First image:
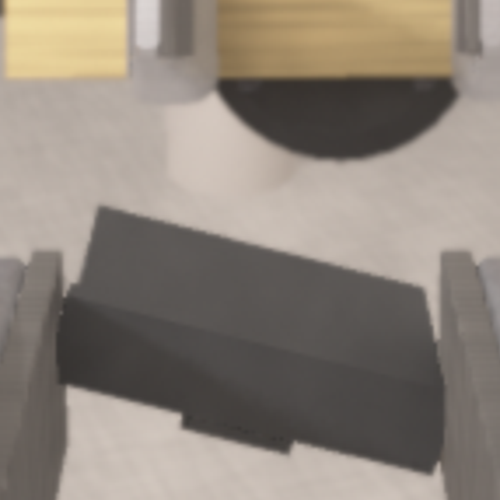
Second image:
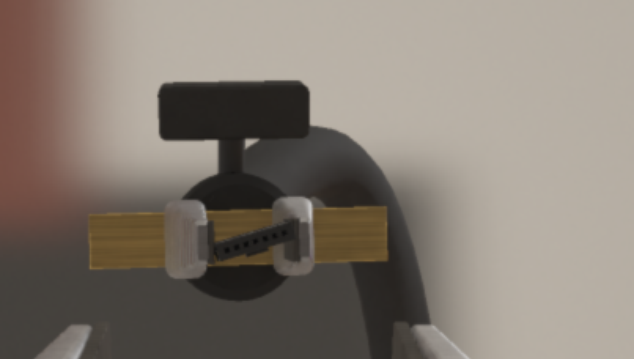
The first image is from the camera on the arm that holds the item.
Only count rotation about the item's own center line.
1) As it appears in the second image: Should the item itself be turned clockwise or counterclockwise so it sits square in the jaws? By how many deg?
clockwise, 15°
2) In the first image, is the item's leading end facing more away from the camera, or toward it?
away
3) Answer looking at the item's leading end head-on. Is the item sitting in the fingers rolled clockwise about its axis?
no
